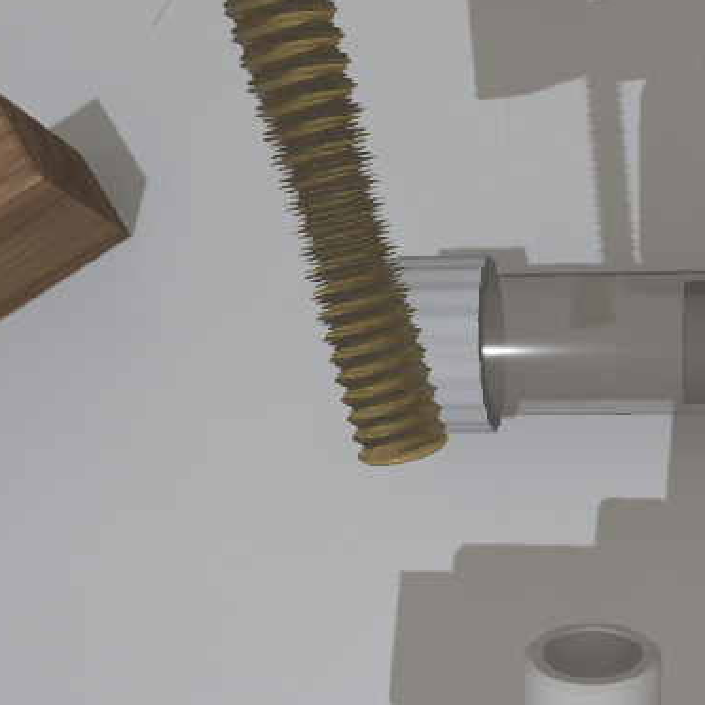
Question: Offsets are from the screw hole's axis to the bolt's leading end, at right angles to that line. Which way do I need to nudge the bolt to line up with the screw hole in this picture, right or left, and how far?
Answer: Right, 11.4 mm

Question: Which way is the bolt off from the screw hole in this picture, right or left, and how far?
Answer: Left, 11.4 mm

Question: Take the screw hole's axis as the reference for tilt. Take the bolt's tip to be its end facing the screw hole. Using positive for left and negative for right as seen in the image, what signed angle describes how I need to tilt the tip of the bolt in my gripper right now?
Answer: 11°

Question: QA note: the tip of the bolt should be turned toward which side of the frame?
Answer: Left

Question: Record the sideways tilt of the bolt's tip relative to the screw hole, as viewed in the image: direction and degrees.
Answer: Right, 11°

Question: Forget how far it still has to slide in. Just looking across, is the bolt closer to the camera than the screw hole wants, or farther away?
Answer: farther away

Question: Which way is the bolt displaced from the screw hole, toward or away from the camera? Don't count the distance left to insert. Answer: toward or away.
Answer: away
